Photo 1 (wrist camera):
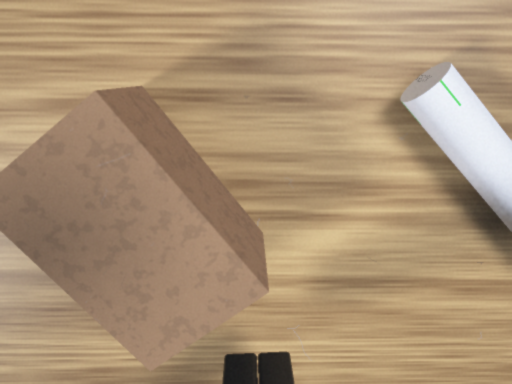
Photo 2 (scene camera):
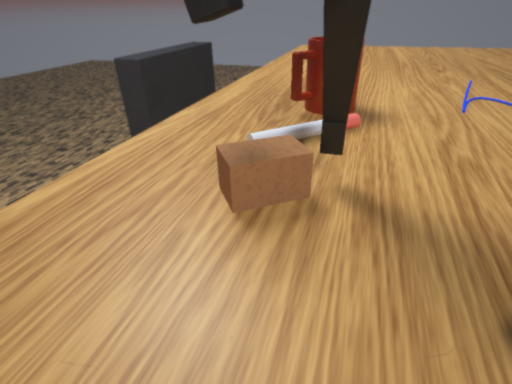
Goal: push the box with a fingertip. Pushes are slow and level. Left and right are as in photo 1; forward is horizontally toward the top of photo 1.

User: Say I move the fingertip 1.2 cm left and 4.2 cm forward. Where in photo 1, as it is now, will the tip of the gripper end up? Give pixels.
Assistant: (213, 250)

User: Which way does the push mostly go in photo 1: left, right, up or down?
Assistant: up

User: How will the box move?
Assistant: It slides, and turns counterclockwise by about 20° (seen from above).
